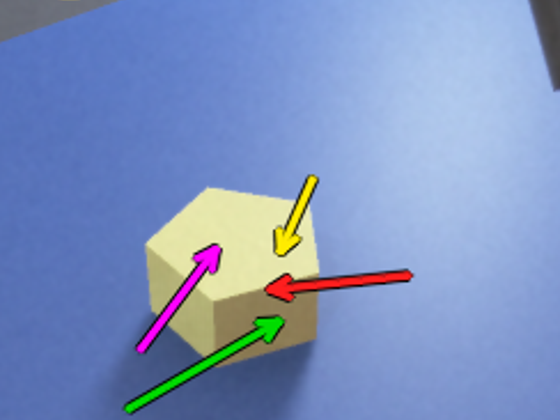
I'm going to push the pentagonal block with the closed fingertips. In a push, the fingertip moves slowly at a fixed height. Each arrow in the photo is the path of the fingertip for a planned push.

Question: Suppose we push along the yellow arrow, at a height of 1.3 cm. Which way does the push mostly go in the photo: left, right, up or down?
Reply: down

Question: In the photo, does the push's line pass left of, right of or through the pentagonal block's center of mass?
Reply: Right of it

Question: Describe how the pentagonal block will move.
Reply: It slides, and turns clockwise by about 25° (seen from above).
